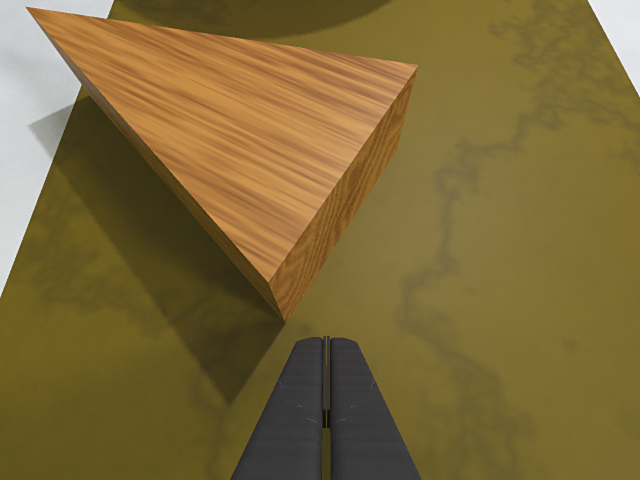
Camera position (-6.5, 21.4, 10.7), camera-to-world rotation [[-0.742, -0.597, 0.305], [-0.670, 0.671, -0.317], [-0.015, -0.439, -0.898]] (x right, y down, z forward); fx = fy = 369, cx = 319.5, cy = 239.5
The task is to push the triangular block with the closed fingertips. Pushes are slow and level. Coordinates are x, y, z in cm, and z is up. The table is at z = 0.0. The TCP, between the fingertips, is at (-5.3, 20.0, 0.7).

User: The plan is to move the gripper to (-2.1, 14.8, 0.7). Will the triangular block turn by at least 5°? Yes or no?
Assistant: Yes
